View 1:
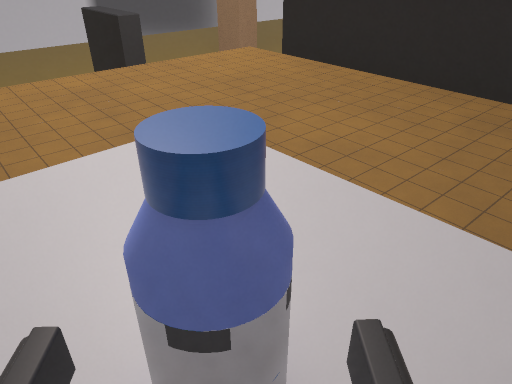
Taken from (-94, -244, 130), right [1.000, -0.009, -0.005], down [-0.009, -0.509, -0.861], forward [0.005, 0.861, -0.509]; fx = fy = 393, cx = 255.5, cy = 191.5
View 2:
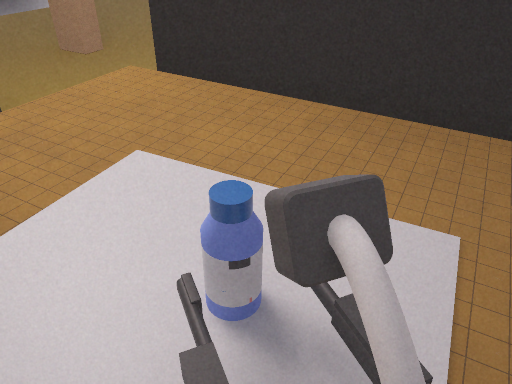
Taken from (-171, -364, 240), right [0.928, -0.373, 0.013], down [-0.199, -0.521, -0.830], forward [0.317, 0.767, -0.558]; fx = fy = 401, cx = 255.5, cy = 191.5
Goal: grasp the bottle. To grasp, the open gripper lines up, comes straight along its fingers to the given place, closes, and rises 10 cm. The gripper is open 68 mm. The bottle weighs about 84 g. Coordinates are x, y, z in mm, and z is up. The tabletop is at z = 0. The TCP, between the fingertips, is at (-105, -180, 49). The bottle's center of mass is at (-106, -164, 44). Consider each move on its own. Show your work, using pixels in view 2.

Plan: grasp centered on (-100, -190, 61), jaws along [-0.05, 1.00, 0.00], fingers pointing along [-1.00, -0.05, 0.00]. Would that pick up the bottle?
Open fingertips: (234, 230) and (279, 298)
Their height above the table: 61 mm
Way in: a finger hits the bottle at (253, 216).
Answer: No.

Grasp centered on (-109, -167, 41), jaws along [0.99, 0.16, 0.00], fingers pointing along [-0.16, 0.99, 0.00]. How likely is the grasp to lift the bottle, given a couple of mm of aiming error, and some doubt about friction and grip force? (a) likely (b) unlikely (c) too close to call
Open fingertips: (183, 281) and (269, 247)
Their height above the table: 41 mm
Way in: clear.
The fingers overlap it by 19 mm from their tips.
Width at the pads: 41 mm
Once gripped, the pads press on it about 5° from head-on.
Weight: about 84 g
Center of mass: (232, 256)
The pads can hold that.
Answer: a

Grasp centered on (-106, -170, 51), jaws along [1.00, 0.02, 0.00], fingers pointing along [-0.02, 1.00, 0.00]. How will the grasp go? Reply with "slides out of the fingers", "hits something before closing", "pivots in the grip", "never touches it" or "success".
Open fingertips: (185, 267) and (279, 241)
Their height above the table: 51 mm
Way in: clear.
The fingers overlap it by 15 mm from their tips.
Width at the pads: 39 mm
Once gripped, the pads press on it about 20° from head-on.
Weight: about 84 g
Center of mass: (232, 256)
The pads can hold that.
Answer: success
